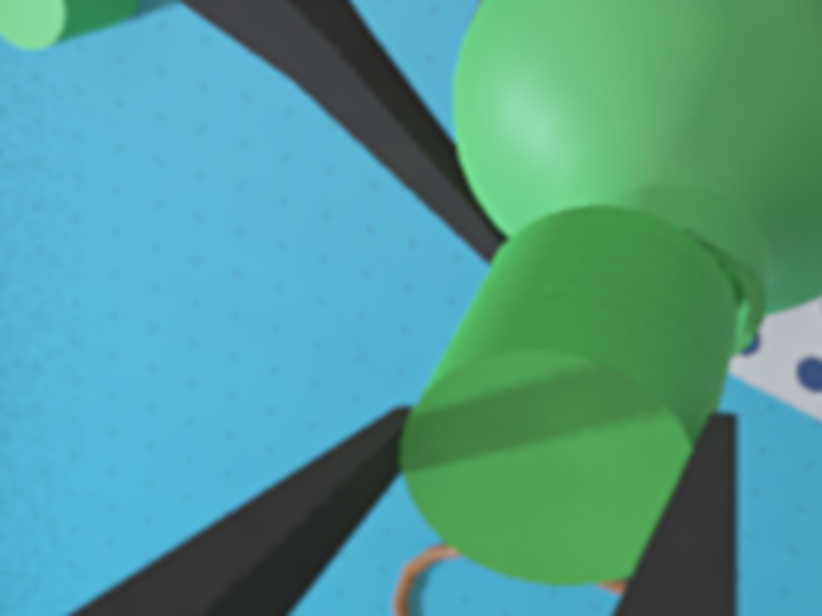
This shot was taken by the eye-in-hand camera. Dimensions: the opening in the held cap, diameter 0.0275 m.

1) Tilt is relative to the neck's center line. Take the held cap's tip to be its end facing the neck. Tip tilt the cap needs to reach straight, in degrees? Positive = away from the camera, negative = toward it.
-9°
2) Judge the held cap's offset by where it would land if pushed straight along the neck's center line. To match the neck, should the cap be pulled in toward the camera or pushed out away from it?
Pushed out
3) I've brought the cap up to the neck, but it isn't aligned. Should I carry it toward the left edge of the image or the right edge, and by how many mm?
The right edge, 6.4 mm
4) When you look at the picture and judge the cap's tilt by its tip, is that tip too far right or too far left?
The tip is too far right.
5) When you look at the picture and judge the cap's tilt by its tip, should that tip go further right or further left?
The tip should go further left.
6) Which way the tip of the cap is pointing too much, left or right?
It points too much to the right.
